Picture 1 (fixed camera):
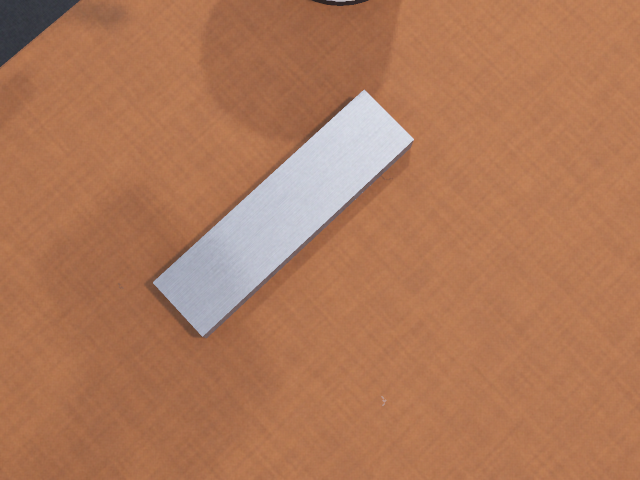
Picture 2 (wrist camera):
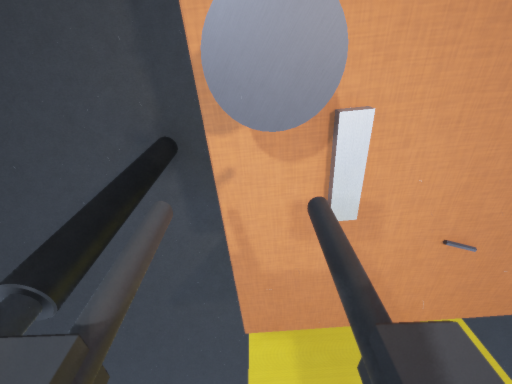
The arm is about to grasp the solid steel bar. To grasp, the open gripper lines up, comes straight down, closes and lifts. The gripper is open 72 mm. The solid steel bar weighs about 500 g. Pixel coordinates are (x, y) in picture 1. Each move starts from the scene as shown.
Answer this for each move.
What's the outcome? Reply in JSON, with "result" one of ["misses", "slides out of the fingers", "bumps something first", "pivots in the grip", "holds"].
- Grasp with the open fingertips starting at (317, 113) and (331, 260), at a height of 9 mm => {"result": "pivots in the grip"}
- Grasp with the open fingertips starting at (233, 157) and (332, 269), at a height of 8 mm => {"result": "holds"}
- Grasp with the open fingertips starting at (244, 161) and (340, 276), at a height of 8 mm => {"result": "holds"}
